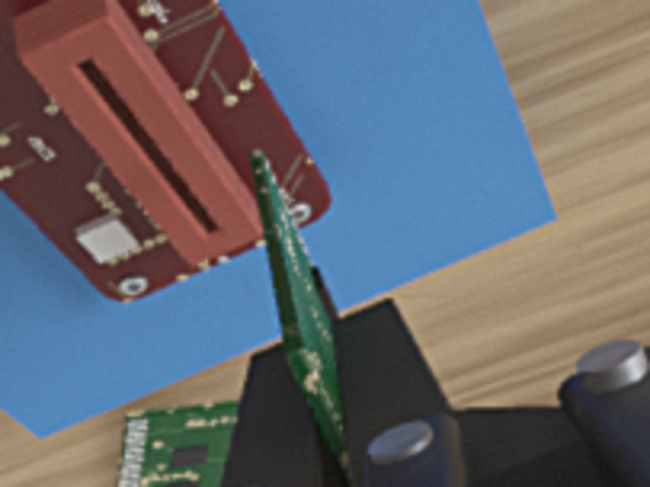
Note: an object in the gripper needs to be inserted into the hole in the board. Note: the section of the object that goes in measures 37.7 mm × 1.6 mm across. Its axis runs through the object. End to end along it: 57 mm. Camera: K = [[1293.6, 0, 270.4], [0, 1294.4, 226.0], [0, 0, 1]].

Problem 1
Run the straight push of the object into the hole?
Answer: No. Swing the object's rear end 3° right and 32° away from the camera, pivoting on its tip. Twist it 3° counterclockwise, as seen from its rear end. Shift the object 15.0 mm left and 10.1 mm towards the camera. Then guide it straight in.
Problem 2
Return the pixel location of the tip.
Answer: [315, 283]
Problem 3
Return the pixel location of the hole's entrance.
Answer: [155, 158]
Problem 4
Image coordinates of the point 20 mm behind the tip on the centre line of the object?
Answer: [333, 352]
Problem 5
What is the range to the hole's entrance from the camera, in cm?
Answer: 16.4 cm
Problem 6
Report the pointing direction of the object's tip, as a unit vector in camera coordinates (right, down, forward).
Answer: [-0.07, -0.33, 0.94]
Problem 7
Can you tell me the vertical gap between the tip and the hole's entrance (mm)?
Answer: 18.1 mm
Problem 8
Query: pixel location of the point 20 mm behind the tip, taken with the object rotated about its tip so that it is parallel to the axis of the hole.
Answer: [358, 420]
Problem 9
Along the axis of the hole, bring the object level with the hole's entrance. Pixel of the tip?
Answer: [281, 176]
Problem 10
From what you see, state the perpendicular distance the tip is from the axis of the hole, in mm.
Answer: 18.1 mm
